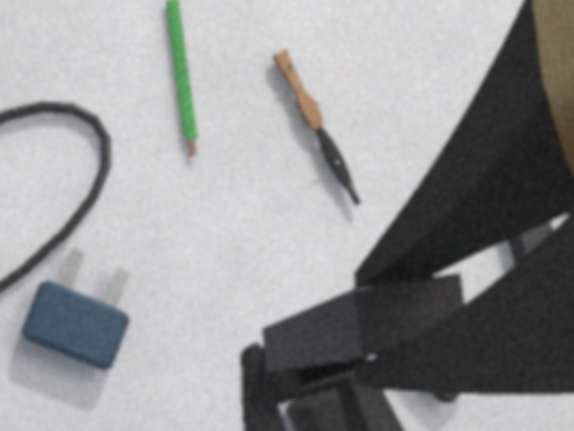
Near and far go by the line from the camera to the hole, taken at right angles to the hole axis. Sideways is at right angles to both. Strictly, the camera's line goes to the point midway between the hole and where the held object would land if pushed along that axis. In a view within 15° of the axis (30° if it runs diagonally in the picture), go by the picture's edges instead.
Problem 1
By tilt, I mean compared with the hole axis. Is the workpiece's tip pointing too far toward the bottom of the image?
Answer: No
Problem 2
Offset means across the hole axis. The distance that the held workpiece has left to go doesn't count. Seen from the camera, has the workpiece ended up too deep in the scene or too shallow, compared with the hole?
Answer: Too shallow
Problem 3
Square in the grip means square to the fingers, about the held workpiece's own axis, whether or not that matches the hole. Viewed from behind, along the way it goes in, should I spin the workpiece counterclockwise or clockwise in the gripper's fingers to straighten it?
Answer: clockwise
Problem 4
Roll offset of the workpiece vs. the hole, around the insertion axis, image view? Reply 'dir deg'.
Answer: cw 8
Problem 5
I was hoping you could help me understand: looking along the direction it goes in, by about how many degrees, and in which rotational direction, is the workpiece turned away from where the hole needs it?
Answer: 8° clockwise
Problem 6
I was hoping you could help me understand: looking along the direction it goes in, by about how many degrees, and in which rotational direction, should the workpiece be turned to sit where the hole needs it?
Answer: 8° counterclockwise
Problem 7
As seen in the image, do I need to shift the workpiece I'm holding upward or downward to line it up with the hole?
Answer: downward
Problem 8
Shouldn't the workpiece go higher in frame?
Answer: No
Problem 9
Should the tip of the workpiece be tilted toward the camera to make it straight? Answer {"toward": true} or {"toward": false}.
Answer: {"toward": true}
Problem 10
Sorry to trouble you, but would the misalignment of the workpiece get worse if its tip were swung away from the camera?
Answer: Yes
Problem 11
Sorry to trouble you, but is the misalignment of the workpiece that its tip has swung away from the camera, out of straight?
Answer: Yes
